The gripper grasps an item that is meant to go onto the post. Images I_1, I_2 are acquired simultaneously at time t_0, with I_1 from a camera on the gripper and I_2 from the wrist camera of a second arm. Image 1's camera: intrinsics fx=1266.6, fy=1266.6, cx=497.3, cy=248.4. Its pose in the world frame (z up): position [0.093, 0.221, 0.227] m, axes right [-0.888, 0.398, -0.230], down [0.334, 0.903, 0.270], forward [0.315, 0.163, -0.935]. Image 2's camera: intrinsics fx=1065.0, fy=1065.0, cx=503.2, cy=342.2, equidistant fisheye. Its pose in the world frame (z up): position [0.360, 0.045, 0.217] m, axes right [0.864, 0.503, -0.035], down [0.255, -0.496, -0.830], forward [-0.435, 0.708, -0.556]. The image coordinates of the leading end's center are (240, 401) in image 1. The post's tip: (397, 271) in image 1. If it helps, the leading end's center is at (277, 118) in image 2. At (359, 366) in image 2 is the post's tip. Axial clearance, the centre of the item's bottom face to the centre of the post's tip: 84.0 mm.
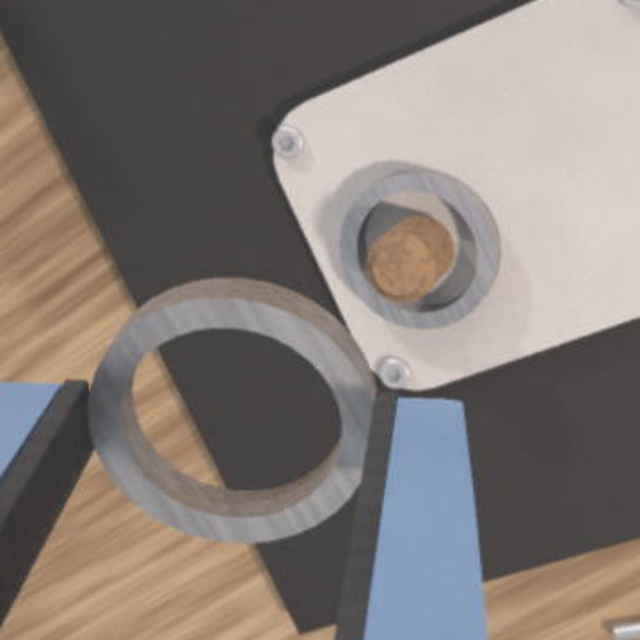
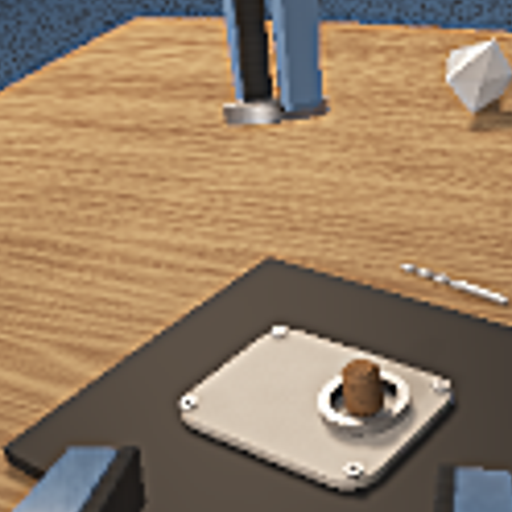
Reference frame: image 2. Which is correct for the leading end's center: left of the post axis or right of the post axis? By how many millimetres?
Left, 14.1 mm
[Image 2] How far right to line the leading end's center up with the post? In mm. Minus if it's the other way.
14.1
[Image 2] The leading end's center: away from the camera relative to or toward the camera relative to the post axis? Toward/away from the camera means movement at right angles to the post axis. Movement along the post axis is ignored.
Away
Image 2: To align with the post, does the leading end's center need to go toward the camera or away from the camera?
Toward
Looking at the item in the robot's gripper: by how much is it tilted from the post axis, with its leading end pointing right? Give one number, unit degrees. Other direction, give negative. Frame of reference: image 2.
-2
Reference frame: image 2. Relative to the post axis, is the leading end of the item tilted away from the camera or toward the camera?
Toward
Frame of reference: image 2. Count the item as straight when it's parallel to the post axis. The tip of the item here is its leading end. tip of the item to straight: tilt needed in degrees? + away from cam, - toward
+15°
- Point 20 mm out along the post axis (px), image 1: (358, 307)
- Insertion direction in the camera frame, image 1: [0.23, -0.27, 0.94]
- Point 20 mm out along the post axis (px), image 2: (352, 312)
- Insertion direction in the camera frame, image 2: [0.04, 0.83, 0.56]
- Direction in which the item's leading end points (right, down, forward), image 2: [0.06, 0.95, 0.32]
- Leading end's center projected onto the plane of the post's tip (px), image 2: (314, 366)
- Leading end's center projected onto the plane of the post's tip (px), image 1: (449, 211)
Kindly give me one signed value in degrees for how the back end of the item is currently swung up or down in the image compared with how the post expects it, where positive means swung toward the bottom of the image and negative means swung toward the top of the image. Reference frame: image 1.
+8°
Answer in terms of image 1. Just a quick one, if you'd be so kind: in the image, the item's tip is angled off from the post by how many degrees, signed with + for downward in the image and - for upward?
-8°
